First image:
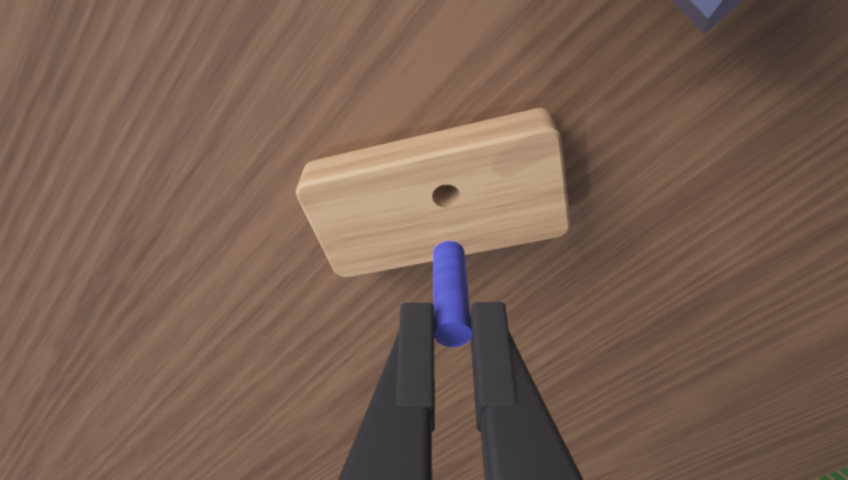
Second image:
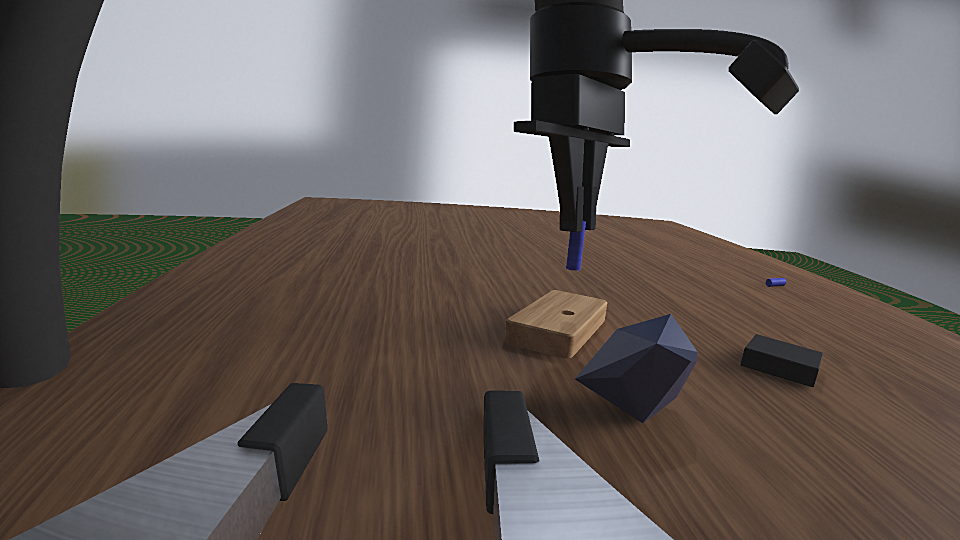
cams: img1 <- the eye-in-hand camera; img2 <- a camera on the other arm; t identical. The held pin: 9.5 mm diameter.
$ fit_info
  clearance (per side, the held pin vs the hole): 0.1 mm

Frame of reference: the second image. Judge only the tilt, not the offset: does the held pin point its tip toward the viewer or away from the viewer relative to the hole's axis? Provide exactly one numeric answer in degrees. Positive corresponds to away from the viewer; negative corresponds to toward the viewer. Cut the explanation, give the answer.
0
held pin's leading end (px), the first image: [449, 253]
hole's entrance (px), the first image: [446, 196]
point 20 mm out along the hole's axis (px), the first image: [447, 231]
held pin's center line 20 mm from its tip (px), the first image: [451, 301]
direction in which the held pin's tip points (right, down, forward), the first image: [0.01, -0.63, 0.78]
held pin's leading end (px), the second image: [573, 268]
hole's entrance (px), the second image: [567, 312]
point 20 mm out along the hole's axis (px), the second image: [571, 284]
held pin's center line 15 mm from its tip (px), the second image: [575, 246]
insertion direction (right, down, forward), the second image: [-0.08, 0.97, 0.24]
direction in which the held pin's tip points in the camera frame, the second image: [-0.08, 0.97, 0.24]
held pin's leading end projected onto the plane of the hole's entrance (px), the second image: [567, 312]
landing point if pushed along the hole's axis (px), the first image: [446, 196]
